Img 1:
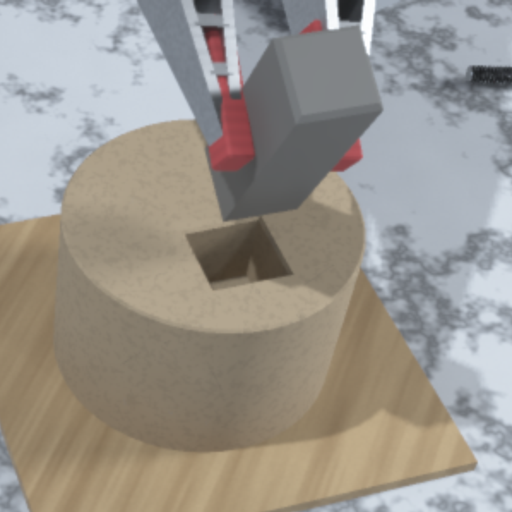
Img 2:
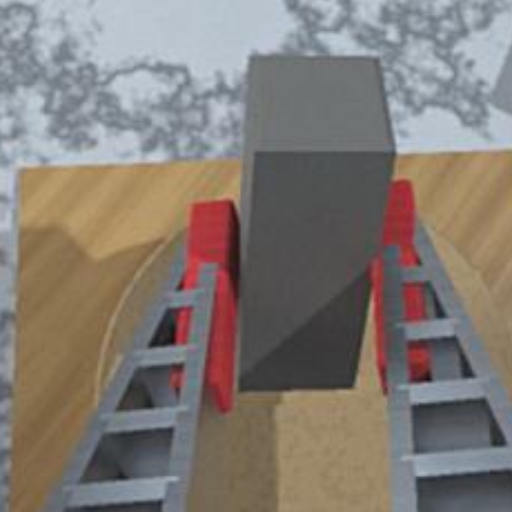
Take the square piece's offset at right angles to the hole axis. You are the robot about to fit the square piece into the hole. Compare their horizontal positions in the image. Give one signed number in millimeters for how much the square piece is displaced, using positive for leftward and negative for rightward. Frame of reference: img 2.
+2.6 mm
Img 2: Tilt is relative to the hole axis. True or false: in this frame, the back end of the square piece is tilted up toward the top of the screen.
True
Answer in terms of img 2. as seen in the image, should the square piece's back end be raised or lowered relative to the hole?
it should be lowered.
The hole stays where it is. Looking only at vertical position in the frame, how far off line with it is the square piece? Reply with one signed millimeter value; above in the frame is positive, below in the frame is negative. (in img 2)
-6.4 mm
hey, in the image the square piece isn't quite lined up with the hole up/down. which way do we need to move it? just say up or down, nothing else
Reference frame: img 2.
up
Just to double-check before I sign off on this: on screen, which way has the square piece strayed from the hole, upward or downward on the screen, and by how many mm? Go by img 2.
Downward, 6.4 mm
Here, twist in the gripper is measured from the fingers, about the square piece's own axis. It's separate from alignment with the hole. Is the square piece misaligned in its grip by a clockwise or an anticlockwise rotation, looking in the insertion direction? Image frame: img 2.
Anticlockwise
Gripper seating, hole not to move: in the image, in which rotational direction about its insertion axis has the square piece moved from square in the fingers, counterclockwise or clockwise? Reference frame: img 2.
Counterclockwise
